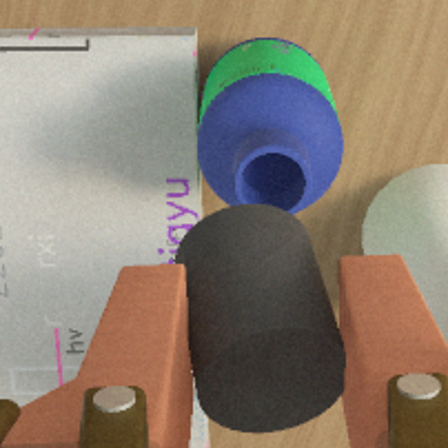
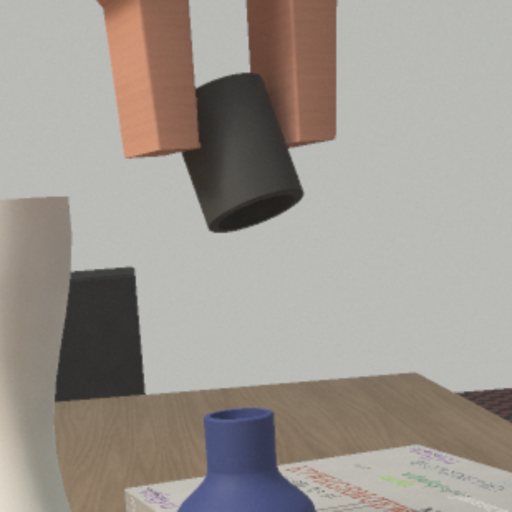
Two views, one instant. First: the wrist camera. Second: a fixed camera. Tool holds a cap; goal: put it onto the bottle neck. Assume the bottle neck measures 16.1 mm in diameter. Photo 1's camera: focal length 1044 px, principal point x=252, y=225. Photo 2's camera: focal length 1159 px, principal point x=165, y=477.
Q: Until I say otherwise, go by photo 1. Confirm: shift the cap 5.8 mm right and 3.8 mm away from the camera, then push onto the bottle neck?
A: Not yet. Swing the cap's back end 9° left and 19° towards the camera, pivoting on its leading end. Then make that move, and guide it straight on.
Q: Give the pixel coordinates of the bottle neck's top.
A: x=272, y=184
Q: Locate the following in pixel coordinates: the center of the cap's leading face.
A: x=242, y=255
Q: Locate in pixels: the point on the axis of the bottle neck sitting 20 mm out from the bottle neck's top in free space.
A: x=275, y=220
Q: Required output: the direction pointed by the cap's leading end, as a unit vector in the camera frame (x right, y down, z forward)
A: [-0.17, -0.65, 0.74]
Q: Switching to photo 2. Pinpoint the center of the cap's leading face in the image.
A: x=256, y=212
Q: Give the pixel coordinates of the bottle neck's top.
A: x=238, y=414
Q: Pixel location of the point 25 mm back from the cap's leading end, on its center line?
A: x=218, y=106
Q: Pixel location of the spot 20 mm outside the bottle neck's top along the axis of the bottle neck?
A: x=232, y=326
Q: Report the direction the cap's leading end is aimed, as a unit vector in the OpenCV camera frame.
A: [0.33, 0.94, -0.06]
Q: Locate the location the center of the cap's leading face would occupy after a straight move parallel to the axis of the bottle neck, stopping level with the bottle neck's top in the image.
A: x=268, y=412
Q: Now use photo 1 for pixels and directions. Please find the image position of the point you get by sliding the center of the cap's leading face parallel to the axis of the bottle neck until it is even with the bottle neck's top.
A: x=243, y=167
